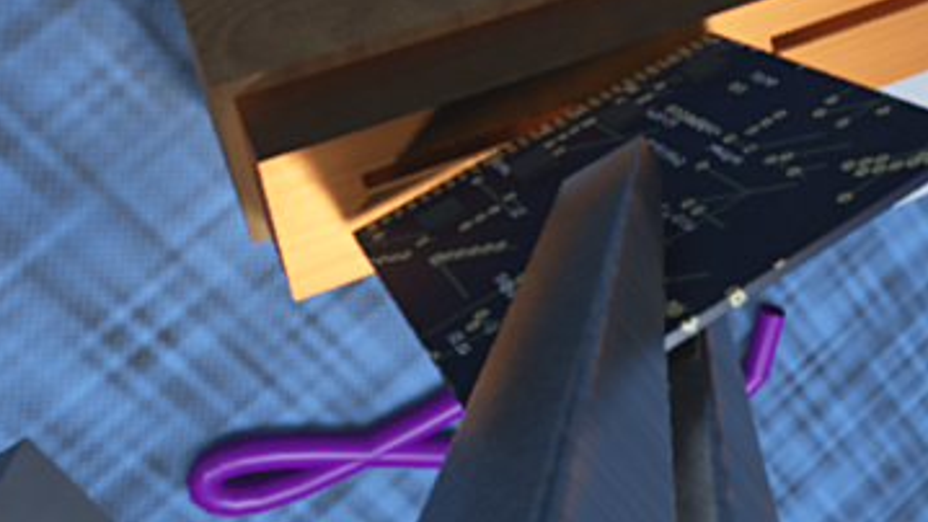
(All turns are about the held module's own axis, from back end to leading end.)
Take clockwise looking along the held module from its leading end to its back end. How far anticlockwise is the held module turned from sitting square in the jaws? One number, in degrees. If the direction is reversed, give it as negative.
+13
